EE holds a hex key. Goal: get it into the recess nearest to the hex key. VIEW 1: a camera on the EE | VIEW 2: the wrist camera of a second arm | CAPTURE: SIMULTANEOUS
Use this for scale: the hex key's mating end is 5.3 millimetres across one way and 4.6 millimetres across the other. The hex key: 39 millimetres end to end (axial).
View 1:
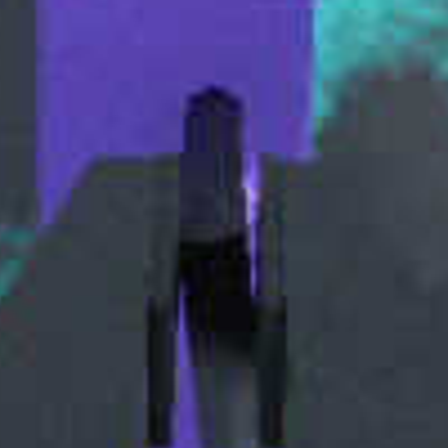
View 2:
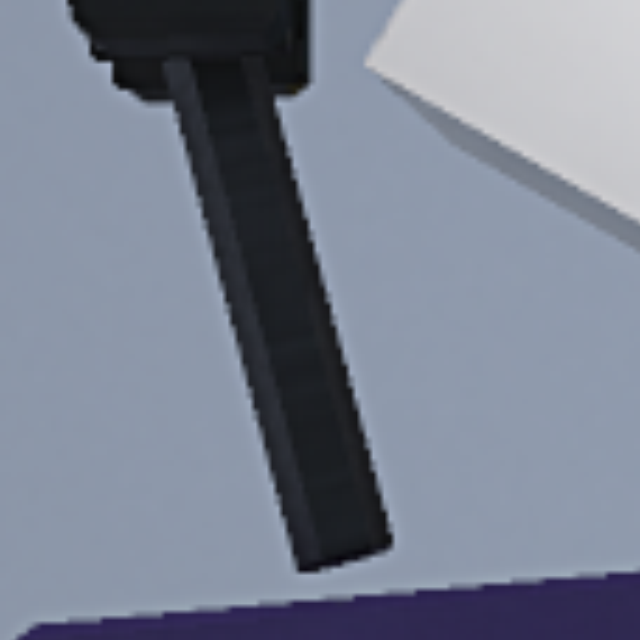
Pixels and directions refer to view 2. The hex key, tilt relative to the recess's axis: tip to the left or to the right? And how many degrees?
11 deg right
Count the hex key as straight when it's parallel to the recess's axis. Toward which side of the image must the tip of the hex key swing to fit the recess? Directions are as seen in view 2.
Left
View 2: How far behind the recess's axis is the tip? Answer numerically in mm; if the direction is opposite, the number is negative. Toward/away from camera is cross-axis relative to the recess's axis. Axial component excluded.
0.0
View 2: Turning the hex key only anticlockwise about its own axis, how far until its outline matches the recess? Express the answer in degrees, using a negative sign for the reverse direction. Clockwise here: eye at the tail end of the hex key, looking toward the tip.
-8
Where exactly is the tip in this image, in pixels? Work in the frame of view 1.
(212, 123)
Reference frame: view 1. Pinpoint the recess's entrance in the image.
(213, 115)
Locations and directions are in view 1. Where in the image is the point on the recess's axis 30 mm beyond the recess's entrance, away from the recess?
(209, 304)
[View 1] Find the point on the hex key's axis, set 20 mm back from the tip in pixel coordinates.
(213, 193)
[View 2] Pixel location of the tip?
(347, 562)
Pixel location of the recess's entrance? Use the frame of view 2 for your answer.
(351, 598)
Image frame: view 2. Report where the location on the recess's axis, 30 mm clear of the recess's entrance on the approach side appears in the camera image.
(322, 58)
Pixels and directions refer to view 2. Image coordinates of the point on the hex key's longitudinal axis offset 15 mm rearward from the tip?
(276, 298)
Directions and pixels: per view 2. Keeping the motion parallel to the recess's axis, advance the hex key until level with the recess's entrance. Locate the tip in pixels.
(349, 598)
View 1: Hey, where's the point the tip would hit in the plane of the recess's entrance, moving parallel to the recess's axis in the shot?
(212, 113)
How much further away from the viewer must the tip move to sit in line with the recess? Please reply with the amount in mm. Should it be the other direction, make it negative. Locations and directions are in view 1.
0.1
